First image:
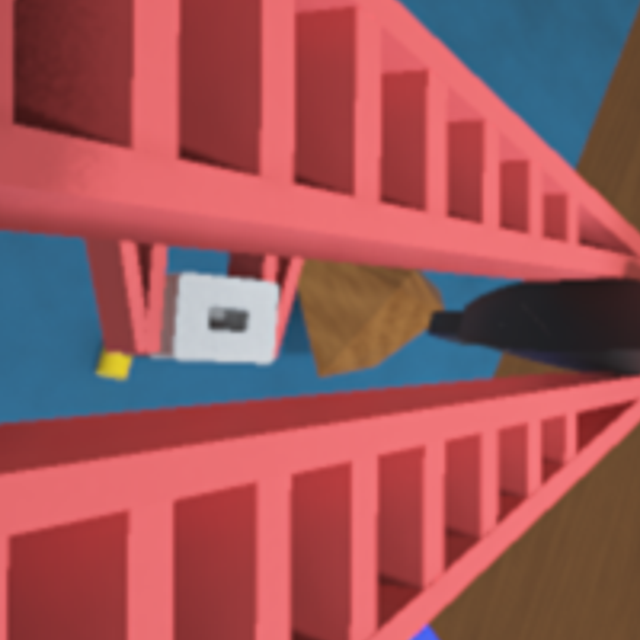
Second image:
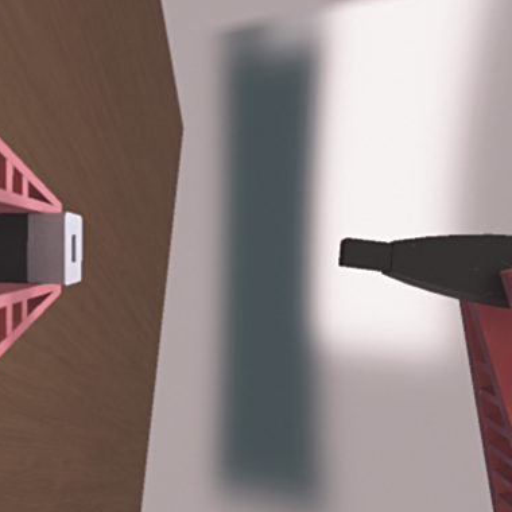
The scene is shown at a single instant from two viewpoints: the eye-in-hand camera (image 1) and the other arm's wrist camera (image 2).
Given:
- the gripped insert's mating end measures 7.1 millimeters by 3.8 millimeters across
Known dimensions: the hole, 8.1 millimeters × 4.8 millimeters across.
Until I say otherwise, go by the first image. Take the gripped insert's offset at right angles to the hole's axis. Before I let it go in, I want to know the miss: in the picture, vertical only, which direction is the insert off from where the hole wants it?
Down

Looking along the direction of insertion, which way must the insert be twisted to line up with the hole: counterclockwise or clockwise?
counterclockwise

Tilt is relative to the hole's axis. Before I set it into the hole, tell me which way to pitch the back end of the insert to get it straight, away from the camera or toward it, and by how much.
Away from the camera by 7°

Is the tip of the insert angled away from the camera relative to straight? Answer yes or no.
yes

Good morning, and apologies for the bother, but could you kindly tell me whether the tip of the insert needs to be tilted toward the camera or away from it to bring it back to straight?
Toward

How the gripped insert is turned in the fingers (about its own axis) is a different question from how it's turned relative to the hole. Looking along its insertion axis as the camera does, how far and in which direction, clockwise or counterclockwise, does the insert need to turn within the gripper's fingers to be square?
It needs to turn 15° counterclockwise in the fingers.

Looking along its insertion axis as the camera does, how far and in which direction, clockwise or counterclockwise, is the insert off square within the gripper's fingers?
It's 15° clockwise off square in the fingers.

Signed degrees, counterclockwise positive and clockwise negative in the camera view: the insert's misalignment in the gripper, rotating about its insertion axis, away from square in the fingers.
-15°
